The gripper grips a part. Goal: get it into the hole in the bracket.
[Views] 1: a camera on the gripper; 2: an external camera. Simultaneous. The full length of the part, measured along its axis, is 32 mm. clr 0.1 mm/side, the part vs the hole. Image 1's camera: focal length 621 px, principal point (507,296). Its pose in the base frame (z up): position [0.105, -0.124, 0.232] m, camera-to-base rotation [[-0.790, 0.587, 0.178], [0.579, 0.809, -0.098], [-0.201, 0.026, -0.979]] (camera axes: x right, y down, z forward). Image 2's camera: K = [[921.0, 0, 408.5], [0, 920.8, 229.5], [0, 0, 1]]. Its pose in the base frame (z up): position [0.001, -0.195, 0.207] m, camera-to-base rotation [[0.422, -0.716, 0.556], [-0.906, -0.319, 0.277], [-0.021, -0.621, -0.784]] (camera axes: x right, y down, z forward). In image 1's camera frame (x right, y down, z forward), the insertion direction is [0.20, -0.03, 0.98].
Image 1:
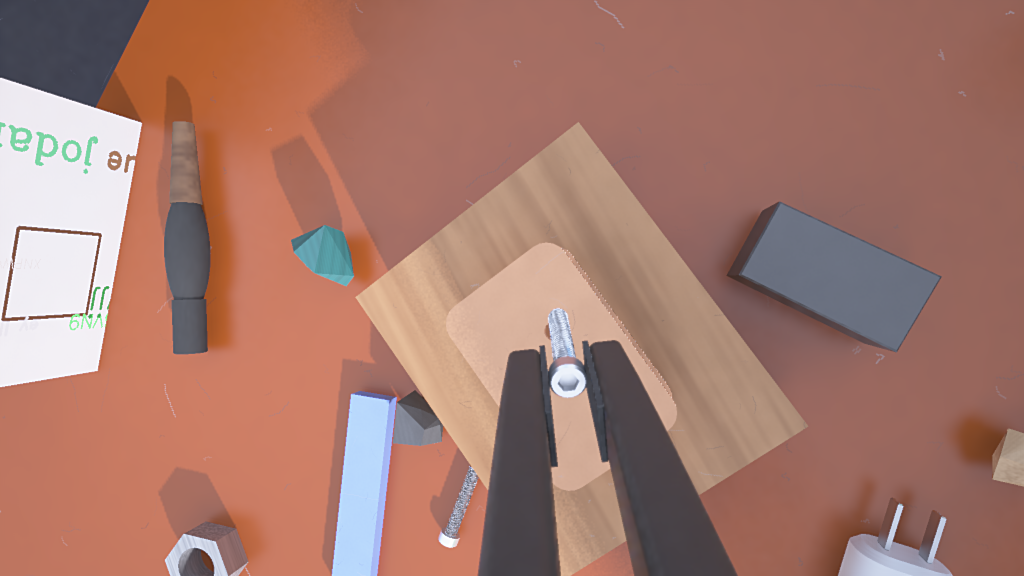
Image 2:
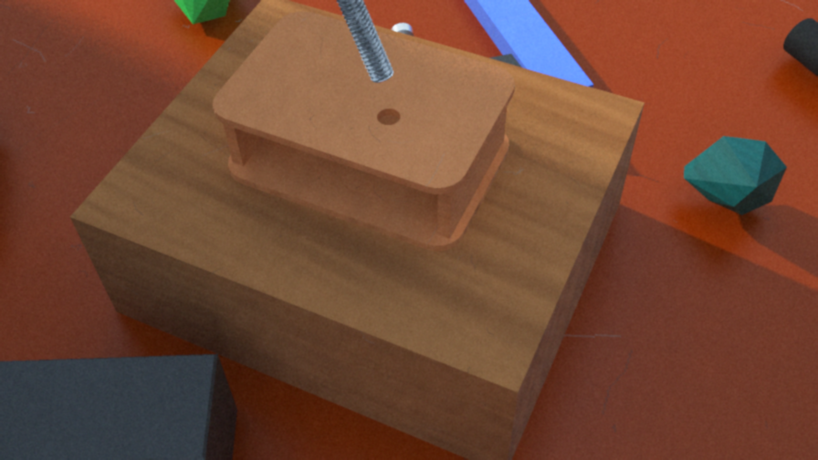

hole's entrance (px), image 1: (553,331)
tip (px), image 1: (557,316)
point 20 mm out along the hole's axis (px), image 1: (543,337)
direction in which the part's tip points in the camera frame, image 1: [0.01, -0.38, 0.93]
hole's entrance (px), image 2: (388,116)
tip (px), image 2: (382,76)
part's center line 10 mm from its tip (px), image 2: (364,34)
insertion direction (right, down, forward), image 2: [0.02, 0.62, 0.78]
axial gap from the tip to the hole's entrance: 0.017 m
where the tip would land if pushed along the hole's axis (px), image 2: (386,135)
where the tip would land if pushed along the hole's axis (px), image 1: (565,313)
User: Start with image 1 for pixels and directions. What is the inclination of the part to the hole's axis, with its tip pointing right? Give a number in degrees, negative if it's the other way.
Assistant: -10.3
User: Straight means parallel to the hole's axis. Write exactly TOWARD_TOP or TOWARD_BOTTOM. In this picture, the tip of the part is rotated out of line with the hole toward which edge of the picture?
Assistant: TOWARD_TOP
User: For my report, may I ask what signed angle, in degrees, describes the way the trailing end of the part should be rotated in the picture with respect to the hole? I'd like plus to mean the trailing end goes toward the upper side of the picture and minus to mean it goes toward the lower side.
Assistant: +20.6°
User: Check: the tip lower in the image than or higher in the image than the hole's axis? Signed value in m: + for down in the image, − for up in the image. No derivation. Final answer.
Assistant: -0.005
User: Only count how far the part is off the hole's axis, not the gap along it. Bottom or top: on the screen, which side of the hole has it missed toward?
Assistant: top
